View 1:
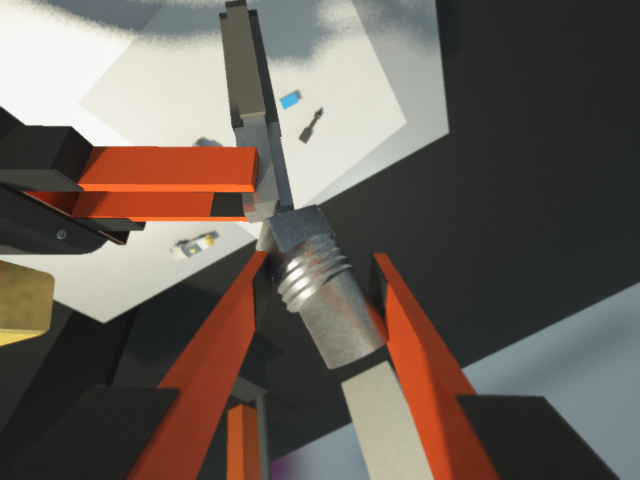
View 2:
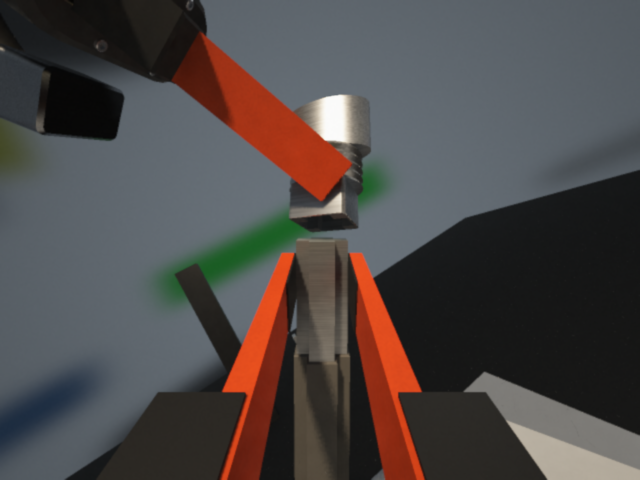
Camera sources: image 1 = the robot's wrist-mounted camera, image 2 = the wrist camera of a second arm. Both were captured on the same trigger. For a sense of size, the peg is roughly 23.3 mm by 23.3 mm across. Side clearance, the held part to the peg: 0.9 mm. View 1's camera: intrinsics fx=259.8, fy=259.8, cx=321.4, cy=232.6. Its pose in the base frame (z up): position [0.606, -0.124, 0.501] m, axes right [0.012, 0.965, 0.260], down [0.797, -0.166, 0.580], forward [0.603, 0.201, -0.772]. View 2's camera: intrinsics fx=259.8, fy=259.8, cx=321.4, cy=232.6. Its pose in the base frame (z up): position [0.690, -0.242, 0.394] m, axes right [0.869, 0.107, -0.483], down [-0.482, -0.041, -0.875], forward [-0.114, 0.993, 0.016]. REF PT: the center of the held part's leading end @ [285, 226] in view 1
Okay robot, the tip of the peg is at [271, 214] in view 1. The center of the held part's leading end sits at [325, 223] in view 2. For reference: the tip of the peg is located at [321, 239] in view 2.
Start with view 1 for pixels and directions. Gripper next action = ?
Tilt the held part's rear end 18° to the left, pivoting on its leading end. Twist it 21° anticlockwise, as seen from its rear end. Shift the held part 0.57 cm to the left and 0.14 cm toward the viewer. Then push it straight on.
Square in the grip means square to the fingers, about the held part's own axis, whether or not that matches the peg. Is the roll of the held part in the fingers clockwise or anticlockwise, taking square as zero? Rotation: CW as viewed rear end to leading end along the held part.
Clockwise
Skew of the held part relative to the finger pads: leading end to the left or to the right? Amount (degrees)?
Left, 31°
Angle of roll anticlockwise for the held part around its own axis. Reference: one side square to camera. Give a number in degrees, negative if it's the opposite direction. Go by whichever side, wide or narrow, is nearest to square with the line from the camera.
-27
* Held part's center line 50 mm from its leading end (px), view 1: [339, 321]
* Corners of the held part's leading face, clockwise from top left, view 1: [263, 218], [317, 202], [301, 233], [255, 249]
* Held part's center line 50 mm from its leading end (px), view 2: [326, 134]
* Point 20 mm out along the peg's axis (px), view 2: [321, 196]
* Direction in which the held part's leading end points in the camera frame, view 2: [-0.02, 0.97, -0.25]
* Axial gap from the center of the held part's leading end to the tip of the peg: 0.71 cm
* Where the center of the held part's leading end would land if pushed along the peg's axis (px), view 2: [325, 238]
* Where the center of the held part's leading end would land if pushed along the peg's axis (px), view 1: [283, 213]
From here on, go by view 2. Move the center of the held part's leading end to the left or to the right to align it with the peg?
Left
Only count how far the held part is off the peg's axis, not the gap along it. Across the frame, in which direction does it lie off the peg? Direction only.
right
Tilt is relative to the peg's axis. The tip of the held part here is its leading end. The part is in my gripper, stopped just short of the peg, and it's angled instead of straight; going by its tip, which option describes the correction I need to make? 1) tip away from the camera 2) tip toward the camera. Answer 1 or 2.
1
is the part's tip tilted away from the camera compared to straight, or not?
no
